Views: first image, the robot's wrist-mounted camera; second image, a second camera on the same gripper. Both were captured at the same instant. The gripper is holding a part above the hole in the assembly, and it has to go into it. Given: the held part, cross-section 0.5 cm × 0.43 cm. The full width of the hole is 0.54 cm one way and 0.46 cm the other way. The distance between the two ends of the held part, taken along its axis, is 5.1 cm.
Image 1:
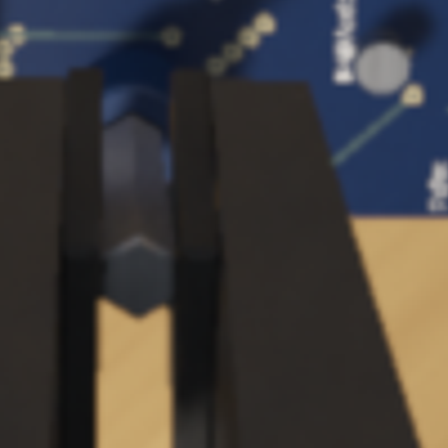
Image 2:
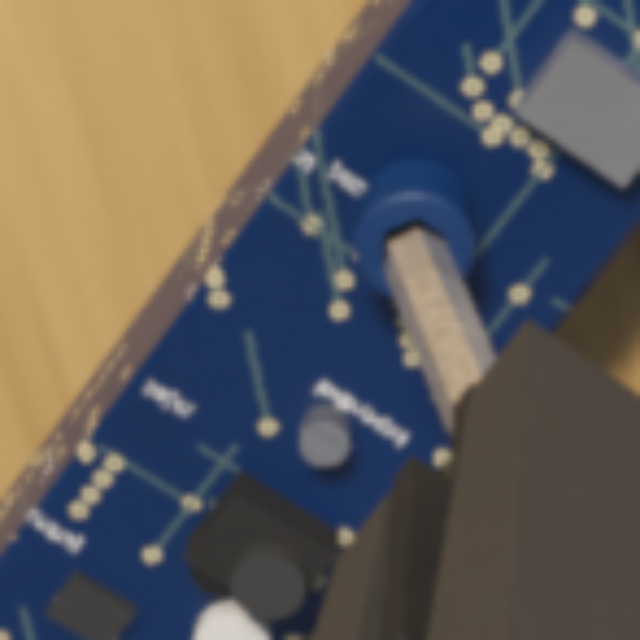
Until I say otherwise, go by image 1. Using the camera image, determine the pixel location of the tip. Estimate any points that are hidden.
[131, 147]
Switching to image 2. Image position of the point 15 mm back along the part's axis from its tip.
[461, 369]
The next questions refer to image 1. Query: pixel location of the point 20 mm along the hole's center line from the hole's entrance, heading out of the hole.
[132, 269]
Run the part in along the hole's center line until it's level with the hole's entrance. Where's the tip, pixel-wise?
[131, 142]
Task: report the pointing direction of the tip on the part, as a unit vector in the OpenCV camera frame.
[0.00, -0.13, 0.99]
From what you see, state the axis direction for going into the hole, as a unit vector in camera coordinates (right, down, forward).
[0.01, -0.42, 0.91]
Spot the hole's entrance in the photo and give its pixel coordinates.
[131, 142]
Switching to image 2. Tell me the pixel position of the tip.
[413, 255]
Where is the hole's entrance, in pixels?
[414, 251]
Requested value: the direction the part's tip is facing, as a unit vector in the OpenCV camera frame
[-0.25, -0.58, 0.78]
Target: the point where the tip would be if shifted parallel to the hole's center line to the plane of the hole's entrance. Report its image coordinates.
[414, 250]
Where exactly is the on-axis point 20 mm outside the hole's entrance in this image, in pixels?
[407, 365]
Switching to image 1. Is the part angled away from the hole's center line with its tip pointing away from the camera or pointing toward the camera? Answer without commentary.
Away
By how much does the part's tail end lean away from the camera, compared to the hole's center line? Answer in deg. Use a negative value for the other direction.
-17
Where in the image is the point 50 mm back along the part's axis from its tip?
[138, 277]
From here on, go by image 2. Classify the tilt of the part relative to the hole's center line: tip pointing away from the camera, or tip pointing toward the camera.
Toward
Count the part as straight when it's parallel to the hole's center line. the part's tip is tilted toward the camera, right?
yes
